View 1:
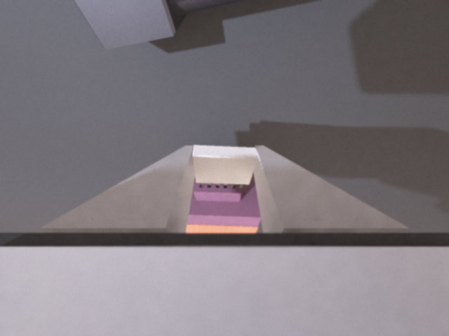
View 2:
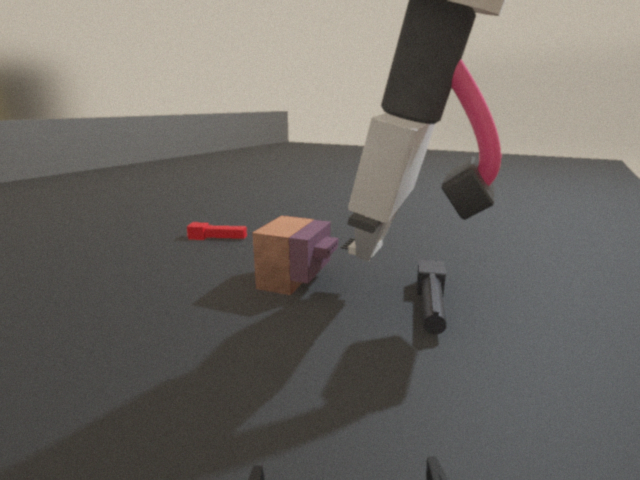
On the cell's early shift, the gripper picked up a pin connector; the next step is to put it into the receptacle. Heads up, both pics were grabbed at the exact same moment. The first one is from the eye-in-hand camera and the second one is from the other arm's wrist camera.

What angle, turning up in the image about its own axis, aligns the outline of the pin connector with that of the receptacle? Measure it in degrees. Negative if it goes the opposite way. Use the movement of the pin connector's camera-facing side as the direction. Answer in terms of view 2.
+3

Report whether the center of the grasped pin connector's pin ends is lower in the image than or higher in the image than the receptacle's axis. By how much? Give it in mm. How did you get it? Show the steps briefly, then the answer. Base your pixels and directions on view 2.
Leading end at x=345, y=243, receptacle at x=332, y=248
Gap along the axis ≈ 12.8 mm
Pushed straight in, it lands at x=331, y=241
Its miss has a component of 6.7 px up in the image
Scale that way ≈ 1.14 px/mm
Offset = 6.7 / 1.14 = 5.9 mm
Final answer: Higher, 5.9 mm

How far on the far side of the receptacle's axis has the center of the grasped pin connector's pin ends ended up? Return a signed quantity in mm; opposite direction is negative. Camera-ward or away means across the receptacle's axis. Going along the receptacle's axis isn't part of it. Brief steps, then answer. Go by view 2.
View 2: leading end at x=345, y=243, receptacle at x=332, y=248
View 1: leading end at x=221, y=186, receptacle at x=217, y=185
Let g be the gap along the axis, d the offset away from view 2's camera, and s the offset downward in view 2
s ≈ -5.9 mm
In view 2 it looks 10.2 mm out along the axis: 0.95 g + 0.31 d = 10.2
In view 1 it looks 2.3 mm across the axis (right is positive): -0.86 d + 0.51 s = 2.3
Solving: g = 12.8 mm, d = -6.2 mm
Final answer: -6.2

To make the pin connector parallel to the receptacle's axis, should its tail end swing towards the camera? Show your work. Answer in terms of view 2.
If it were straight, the pin connector would be seen about 74° from end-on
It's seen about 69° from end-on
Its tail end leans 74 - 69 = 5° towards the camera, so its leading end points away from the camera
Final answer: No
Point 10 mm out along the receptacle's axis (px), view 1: x=216, y=177
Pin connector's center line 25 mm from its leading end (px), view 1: x=225, y=156
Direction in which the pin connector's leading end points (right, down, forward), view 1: [-0.07, 0.59, 0.80]
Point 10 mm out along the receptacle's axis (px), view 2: x=343, y=249
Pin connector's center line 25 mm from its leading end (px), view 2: x=373, y=247
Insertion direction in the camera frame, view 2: [-0.93, -0.12, 0.34]
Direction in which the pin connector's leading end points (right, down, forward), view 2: [-0.90, -0.14, 0.42]
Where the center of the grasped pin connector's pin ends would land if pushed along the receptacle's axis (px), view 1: x=222, y=197
